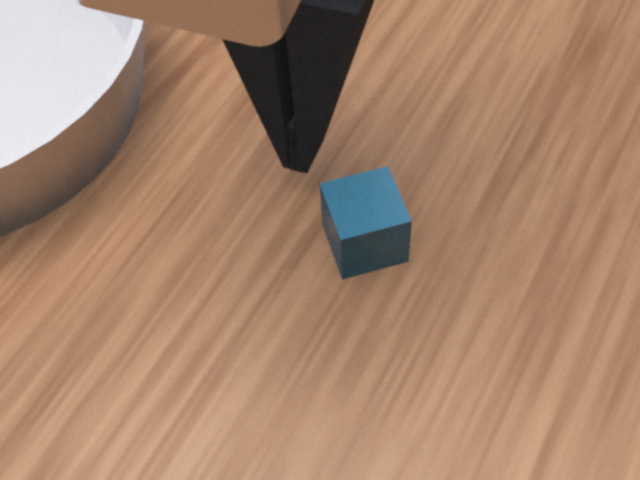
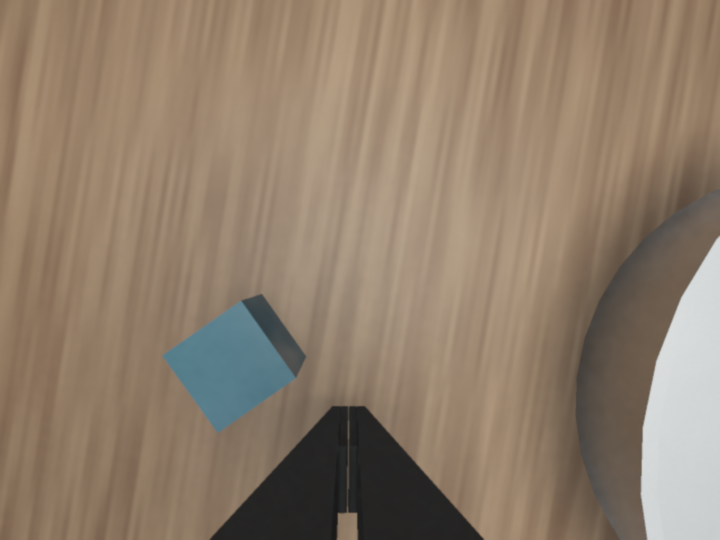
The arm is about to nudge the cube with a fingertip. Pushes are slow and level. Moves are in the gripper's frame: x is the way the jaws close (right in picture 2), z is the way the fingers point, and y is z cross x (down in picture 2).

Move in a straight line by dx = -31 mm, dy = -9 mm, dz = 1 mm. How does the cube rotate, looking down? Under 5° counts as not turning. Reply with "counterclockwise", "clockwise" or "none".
clockwise

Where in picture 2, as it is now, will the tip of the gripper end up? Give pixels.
(241, 401)

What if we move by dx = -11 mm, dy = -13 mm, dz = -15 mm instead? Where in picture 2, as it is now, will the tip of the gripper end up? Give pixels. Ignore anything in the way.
(302, 412)

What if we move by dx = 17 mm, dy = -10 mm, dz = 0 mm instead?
(408, 401)
